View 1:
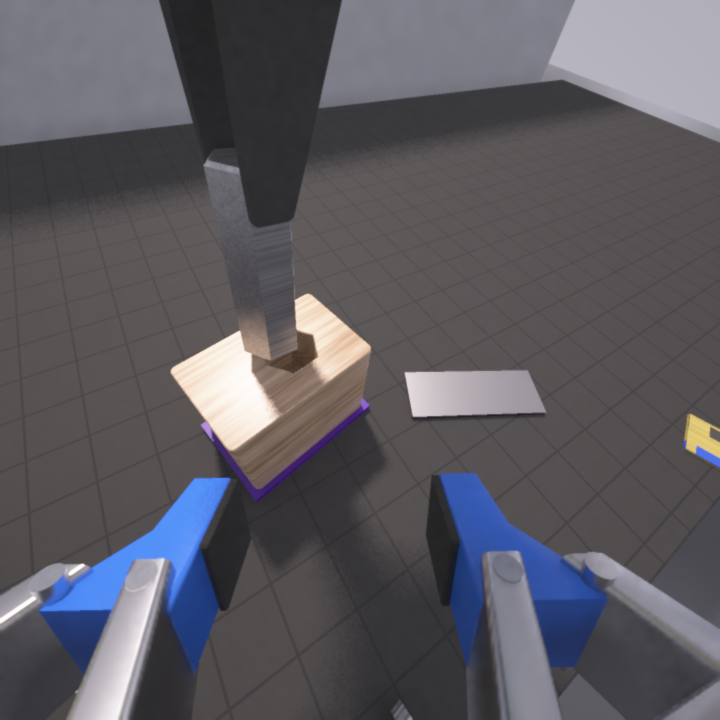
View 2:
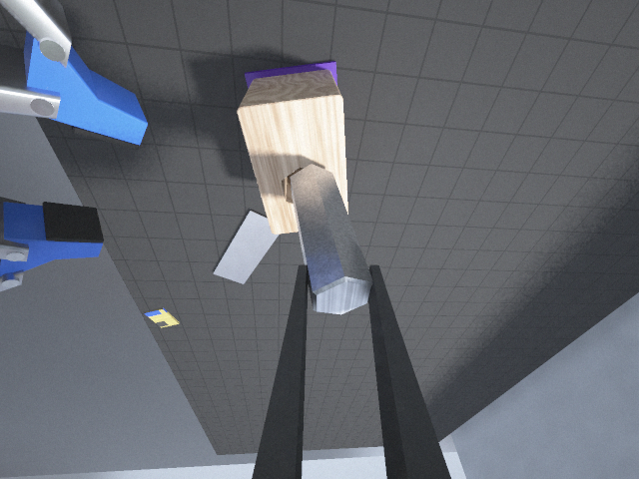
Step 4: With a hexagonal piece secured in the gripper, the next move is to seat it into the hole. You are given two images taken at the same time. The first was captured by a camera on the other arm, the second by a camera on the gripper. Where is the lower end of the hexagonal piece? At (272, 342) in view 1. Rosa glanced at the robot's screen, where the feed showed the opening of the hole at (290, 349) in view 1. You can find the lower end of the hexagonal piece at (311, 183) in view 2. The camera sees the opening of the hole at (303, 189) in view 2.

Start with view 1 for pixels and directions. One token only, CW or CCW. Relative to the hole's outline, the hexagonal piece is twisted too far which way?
CW
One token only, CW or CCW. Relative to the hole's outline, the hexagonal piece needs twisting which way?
CCW
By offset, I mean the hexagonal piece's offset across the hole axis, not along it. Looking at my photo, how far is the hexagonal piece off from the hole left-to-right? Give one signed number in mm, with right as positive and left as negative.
-8 mm
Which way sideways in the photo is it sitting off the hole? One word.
left
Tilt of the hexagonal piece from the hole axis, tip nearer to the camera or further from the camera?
nearer
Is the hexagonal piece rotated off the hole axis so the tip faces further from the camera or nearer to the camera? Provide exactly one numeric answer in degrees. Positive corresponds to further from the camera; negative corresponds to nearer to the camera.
-9
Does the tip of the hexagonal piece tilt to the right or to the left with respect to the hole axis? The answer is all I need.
left
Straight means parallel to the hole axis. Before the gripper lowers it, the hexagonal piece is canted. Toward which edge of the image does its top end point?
Right
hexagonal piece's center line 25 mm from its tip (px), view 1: (265, 296)
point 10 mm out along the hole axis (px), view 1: (288, 335)
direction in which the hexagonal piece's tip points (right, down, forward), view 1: [-0.10, 0.70, 0.71]
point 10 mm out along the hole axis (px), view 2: (304, 198)
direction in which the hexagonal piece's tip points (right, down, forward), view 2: [-0.19, -0.73, 0.65]
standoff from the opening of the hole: 5 mm
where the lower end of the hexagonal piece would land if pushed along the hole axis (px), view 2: (311, 178)
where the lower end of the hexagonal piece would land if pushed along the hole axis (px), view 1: (273, 349)
